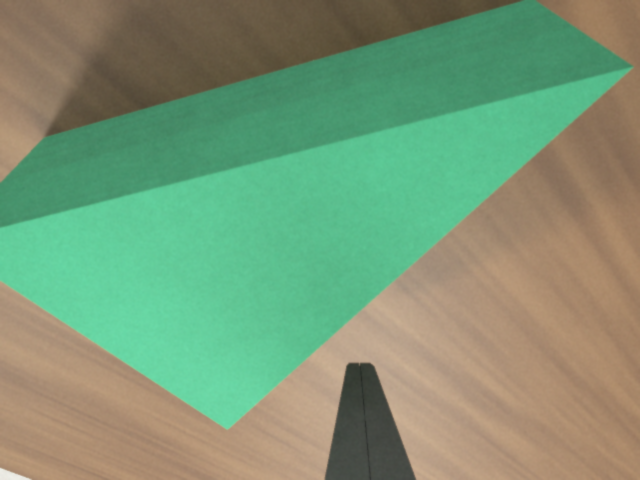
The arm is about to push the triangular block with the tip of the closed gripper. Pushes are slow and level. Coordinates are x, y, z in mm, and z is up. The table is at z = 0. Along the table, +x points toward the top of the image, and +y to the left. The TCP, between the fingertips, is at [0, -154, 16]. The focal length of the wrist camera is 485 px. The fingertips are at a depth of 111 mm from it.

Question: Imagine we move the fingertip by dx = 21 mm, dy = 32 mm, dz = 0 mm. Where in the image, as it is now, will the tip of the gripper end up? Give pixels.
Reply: [205, 307]

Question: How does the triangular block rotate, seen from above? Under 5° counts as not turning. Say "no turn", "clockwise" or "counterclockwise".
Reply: clockwise
